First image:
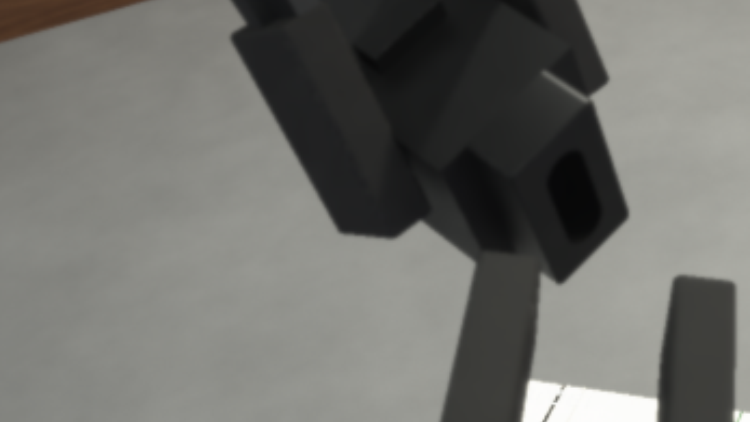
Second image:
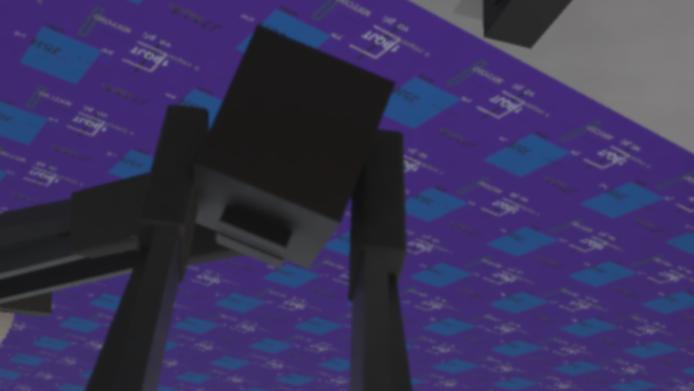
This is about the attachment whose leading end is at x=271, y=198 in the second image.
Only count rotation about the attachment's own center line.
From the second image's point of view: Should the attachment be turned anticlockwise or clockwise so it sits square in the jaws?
anticlockwise
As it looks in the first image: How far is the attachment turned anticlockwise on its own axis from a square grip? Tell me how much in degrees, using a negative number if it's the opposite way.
15
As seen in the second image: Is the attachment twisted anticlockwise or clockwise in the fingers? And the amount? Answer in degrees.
clockwise, 15 degrees
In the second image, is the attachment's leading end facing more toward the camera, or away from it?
away
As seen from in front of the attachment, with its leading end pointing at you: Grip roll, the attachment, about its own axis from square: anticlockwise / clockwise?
anticlockwise
